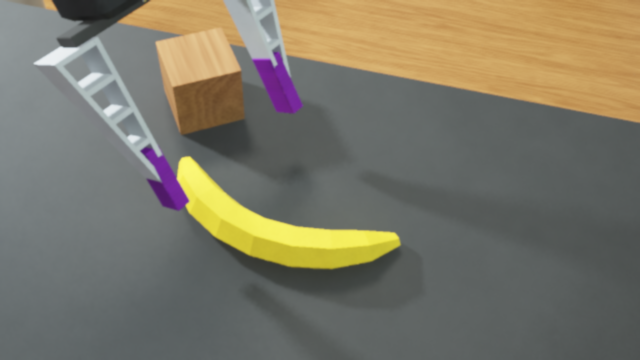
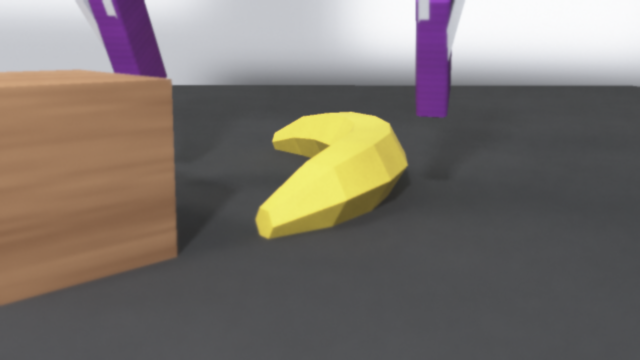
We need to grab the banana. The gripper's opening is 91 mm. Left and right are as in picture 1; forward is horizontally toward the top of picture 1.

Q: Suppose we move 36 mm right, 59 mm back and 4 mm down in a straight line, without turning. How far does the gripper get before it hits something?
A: All the way
